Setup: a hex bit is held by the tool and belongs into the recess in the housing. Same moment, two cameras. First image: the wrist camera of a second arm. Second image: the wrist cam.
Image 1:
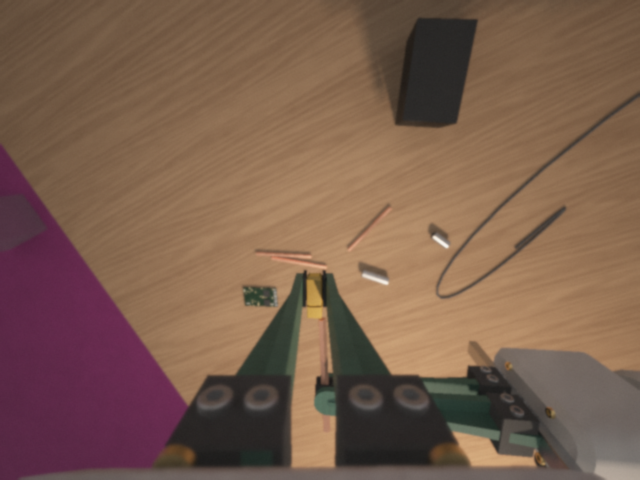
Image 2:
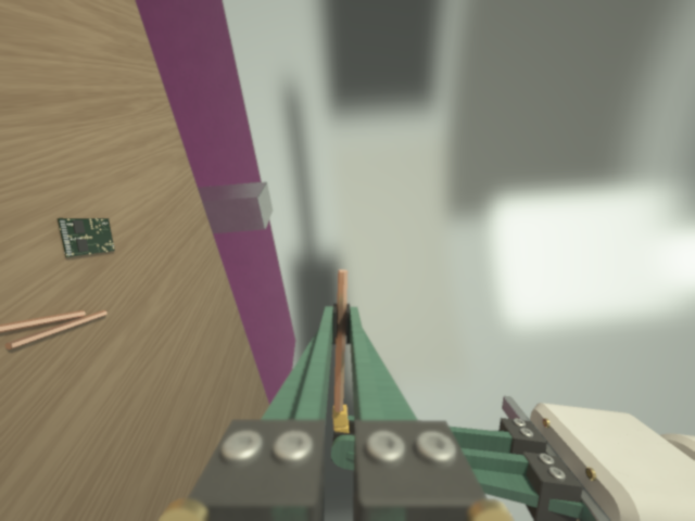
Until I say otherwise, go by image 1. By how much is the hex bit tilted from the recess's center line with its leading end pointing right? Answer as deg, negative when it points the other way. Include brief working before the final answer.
Leading end at (322, 318)
50 mm back along its center line: (325, 397)
If it were straight, that would be at (322, 389)
The difference has a component of 3.0 px right
At about 1.67 px/mm, that's 3.0 / 1.67 = 1.8 mm
Its back end leans asin(1.8 / 50) = 2° that way, so its leading end points left
So: -2
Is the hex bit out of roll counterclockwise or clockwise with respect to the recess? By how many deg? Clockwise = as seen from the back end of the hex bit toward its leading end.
Unclear from this view: probably between 11 degrees counterclockwise and 40 degrees counterclockwise. I'd look again from closer, or from another side.
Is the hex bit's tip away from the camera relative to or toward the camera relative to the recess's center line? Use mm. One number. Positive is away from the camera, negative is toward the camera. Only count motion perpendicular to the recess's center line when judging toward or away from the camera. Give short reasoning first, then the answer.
Image 1: leading end at (322, 318), recess at (314, 314)
Image 2: leading end at (338, 409), recess at (339, 409)
Let g be the gap along the axis, d the offset away from image 1's camera, and s the offset to the right in image 1
s ≈ 4.1 mm
In image 1 it looks 2.3 mm out along the axis: 0.84 g - 0.54 d + 0.01 s = 2.3
In image 2 it looks -0.6 mm across the axis (right is positive): -0.99 d - 0.17 s = -0.6
Solving: g = 2.6 mm, d = -0.1 mm
So: -0.1
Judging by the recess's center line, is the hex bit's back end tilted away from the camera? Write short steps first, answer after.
Leading end at (322, 318)
50 mm back along its center line: (325, 397)
If it were straight, that would be at (322, 389)
The difference has a component of 8.4 px toward the camera
At about 1.41 px/mm, that's 8.4 / 1.41 = 6.0 mm
Its back end leans asin(6.0 / 50) = 7° that way, so its leading end points away from the camera
So: no
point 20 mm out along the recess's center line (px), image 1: (315, 344)
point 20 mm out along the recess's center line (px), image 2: (336, 373)
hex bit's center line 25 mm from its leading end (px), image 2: (339, 364)
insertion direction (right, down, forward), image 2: [0.08, 0.99, 0.12]
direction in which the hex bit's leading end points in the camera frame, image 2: [-0.03, 0.99, 0.16]
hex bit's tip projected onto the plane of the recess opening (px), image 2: (338, 414)
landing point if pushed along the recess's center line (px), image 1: (322, 314)
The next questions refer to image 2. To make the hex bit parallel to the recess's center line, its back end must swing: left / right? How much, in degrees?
6 degrees left
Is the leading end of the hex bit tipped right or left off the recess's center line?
left
